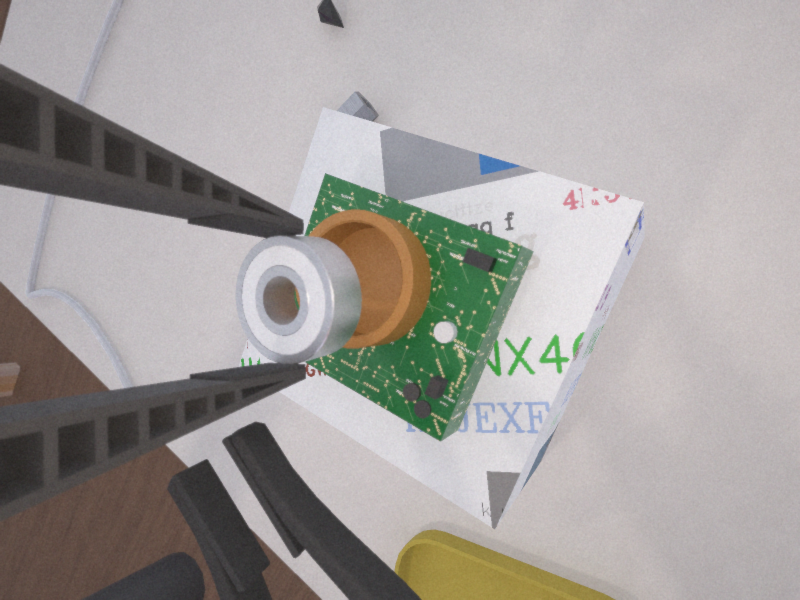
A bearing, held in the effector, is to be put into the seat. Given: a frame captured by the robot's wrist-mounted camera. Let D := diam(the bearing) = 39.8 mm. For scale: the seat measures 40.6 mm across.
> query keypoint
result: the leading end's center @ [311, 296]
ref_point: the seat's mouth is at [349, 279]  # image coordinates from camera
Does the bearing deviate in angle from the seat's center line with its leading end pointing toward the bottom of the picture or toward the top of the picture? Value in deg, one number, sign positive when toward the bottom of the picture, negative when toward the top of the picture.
-6
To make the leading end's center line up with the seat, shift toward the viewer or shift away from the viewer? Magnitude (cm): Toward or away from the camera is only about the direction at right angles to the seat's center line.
toward, 0.47 cm
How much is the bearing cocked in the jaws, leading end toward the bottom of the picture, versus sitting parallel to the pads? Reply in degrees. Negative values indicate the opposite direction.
-6
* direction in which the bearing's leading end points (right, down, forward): [0.48, -0.10, 0.87]
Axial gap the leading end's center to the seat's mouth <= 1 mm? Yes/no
no
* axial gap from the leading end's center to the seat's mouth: 1.51 cm
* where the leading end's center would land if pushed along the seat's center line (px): [337, 297]
